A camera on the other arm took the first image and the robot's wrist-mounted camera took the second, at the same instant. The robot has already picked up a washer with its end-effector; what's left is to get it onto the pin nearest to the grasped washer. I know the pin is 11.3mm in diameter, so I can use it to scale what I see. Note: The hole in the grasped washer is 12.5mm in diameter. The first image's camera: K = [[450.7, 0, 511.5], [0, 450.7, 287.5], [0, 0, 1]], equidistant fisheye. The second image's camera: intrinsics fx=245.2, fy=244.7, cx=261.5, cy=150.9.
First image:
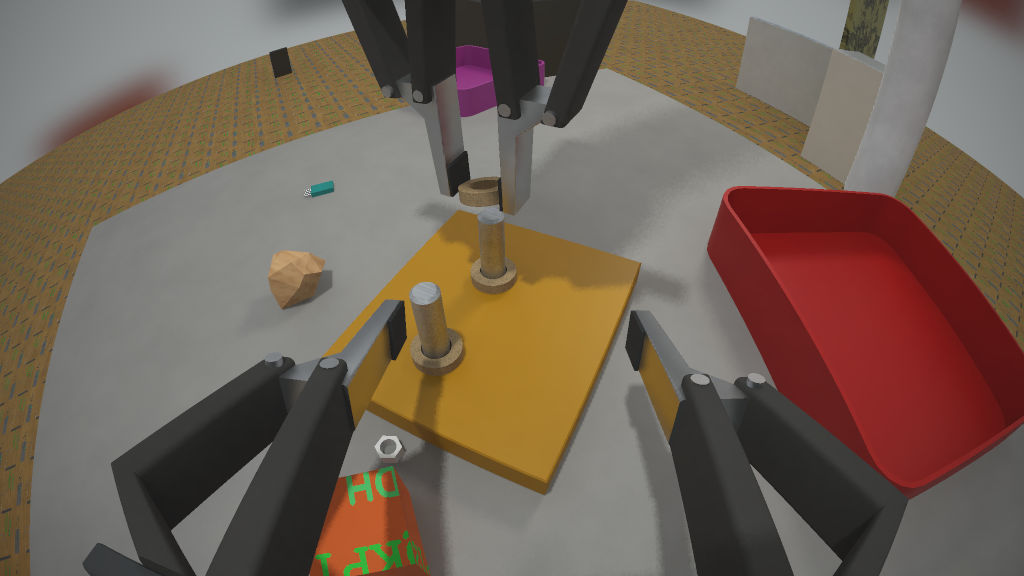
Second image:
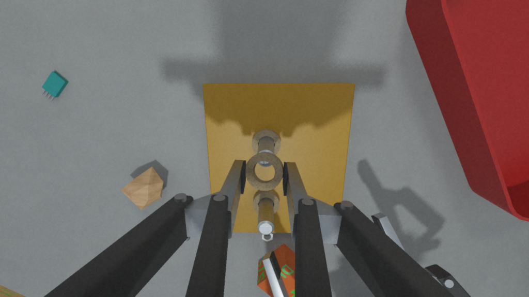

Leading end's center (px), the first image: (486, 197)
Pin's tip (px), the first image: (490, 213)
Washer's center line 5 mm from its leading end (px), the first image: (484, 185)
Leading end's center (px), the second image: (265, 170)
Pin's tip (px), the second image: (265, 159)
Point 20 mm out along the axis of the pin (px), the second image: (265, 171)
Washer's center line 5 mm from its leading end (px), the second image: (263, 171)
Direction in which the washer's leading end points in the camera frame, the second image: [0.20, -0.12, 0.97]
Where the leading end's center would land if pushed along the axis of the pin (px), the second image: (265, 163)
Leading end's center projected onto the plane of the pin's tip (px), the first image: (487, 217)

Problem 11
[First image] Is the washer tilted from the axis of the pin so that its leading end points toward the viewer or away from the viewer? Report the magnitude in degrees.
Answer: 15° toward

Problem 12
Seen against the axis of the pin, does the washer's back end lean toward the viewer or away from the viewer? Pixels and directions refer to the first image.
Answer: Away

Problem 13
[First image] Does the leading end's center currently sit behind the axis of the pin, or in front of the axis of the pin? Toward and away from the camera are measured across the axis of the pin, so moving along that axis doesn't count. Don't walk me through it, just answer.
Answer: In front

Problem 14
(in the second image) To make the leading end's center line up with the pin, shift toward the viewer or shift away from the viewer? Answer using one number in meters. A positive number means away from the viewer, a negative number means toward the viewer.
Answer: -0.003

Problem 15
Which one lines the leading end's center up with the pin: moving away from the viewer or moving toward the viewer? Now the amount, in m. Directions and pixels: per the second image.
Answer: 0.003 m toward
